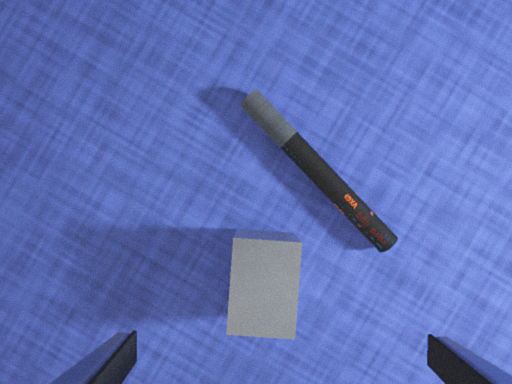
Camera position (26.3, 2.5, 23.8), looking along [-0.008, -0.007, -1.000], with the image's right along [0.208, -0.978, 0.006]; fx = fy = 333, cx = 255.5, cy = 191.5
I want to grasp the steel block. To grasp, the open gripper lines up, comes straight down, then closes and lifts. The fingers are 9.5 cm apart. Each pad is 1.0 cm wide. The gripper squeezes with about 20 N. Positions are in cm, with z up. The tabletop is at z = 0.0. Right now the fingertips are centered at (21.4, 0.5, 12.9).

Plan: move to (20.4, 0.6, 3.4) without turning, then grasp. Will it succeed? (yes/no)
yes

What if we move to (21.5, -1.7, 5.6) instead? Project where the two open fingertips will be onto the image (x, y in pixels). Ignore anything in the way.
(224, 289) and (397, 291)
